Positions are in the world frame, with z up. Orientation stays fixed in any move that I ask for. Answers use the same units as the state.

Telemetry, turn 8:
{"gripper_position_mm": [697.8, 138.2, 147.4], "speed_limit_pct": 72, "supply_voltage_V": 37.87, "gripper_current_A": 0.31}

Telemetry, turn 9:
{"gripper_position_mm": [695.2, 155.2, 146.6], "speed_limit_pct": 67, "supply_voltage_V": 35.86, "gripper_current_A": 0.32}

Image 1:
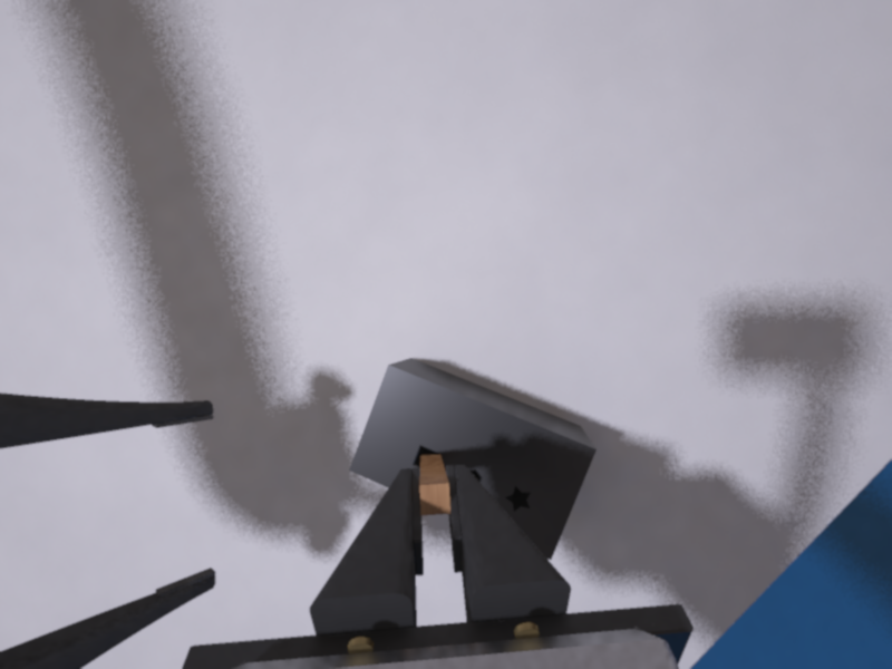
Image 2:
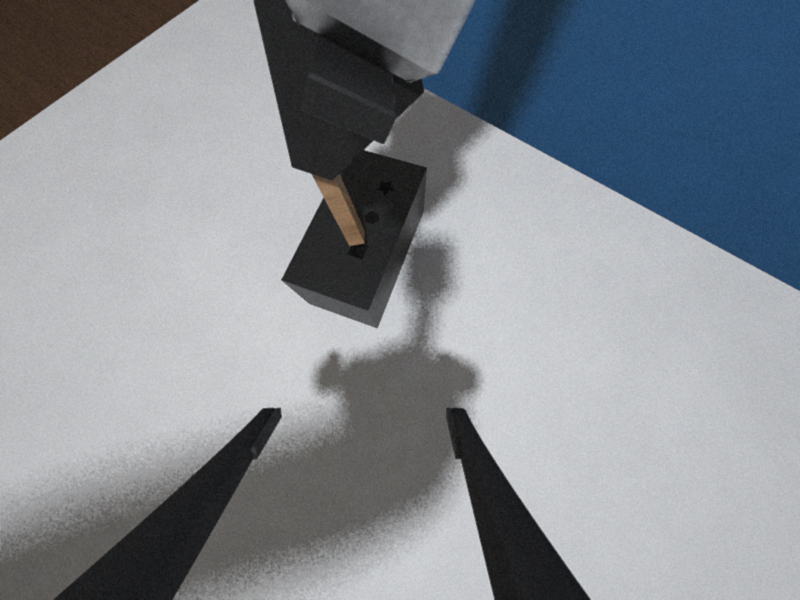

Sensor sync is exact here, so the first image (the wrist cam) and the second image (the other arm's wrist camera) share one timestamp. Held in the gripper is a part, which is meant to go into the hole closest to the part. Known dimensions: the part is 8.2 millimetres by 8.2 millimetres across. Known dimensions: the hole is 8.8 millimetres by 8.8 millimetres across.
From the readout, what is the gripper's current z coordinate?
146.6
